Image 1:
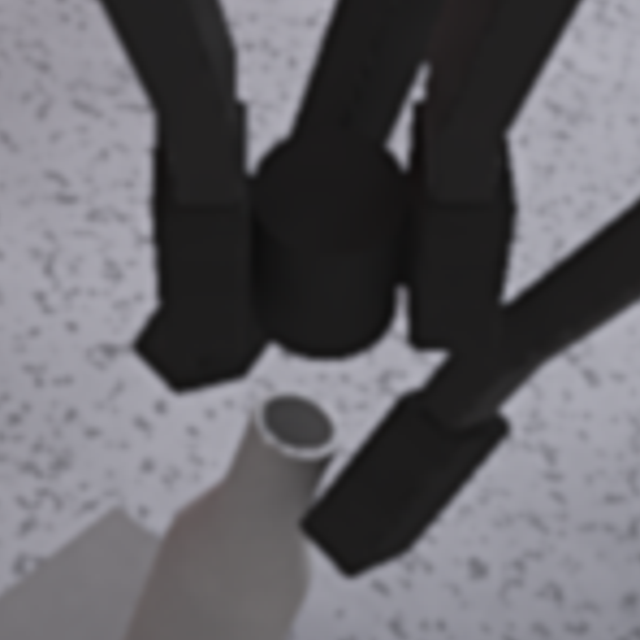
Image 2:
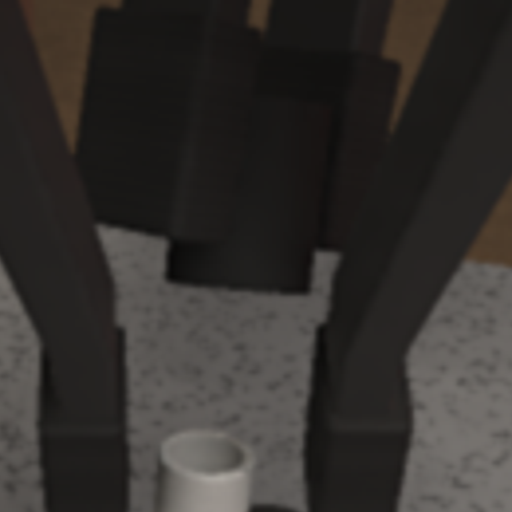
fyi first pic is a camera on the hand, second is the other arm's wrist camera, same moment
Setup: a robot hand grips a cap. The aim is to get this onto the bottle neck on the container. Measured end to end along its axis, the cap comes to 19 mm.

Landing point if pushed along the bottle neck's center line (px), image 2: (219, 443)
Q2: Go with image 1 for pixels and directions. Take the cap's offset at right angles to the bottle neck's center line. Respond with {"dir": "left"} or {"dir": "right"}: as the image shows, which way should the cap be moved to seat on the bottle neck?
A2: {"dir": "right"}
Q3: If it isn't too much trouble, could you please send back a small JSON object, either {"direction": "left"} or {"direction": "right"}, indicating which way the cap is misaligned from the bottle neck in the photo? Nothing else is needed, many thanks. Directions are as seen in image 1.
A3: {"direction": "left"}
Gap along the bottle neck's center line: 18.4 mm
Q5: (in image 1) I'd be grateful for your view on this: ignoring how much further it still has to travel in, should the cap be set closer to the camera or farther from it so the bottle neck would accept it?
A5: farther
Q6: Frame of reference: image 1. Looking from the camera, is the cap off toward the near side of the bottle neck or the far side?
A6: Near side
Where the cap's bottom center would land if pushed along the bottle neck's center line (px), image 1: (273, 421)
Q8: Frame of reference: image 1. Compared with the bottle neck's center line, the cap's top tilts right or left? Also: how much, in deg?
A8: Left, 11°
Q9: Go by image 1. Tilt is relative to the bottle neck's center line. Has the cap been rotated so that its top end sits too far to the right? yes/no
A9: no
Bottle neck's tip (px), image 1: (298, 422)
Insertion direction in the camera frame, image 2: [-0.05, 0.83, 0.55]
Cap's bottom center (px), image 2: (236, 288)
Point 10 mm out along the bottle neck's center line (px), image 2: (215, 371)
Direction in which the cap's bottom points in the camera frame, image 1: [0.04, 0.53, 0.84]
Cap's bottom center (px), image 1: (324, 300)
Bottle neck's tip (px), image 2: (206, 453)
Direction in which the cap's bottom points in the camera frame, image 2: [-0.08, 0.97, 0.21]
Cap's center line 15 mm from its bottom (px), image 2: (252, 139)
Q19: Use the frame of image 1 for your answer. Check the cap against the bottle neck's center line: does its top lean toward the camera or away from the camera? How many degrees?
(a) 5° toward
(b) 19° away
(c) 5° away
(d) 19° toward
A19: d
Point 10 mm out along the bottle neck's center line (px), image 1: (325, 358)
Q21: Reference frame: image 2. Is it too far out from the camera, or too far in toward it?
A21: Too far out from the camera, 2.6 mm.
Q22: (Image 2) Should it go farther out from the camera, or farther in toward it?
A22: Farther in toward the camera, 2.6 mm.
